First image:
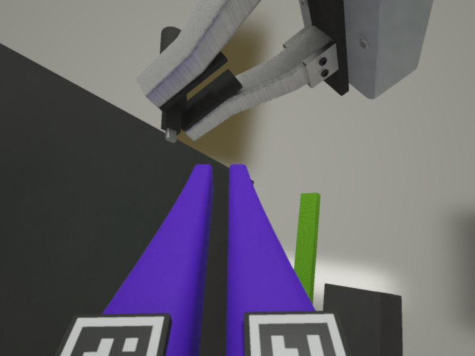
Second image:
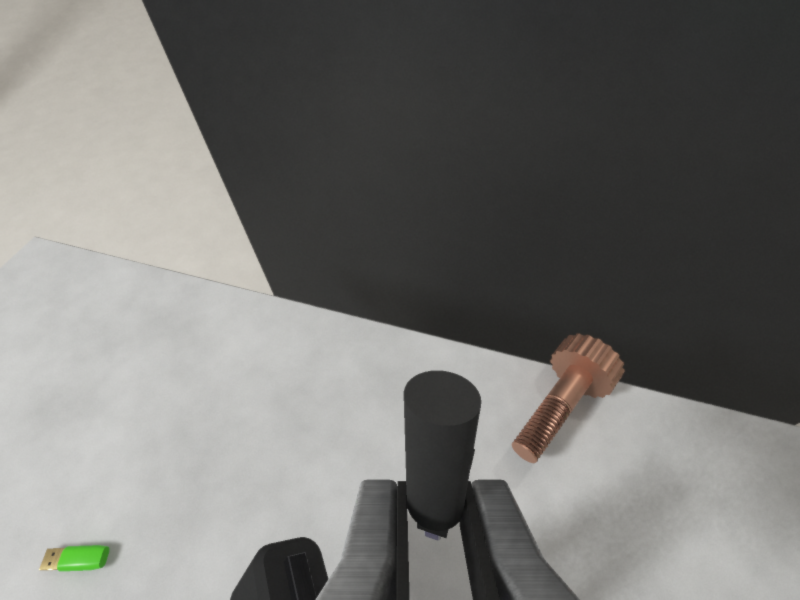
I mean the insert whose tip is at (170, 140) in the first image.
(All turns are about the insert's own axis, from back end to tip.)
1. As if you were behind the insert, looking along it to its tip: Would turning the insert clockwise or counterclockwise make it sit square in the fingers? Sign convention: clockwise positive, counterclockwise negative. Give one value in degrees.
-19

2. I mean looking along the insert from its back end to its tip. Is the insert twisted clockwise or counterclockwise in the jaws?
clockwise

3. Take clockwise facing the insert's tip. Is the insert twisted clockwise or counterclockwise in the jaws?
counterclockwise

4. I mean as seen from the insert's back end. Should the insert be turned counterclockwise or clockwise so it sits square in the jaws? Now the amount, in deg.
19 degrees counterclockwise
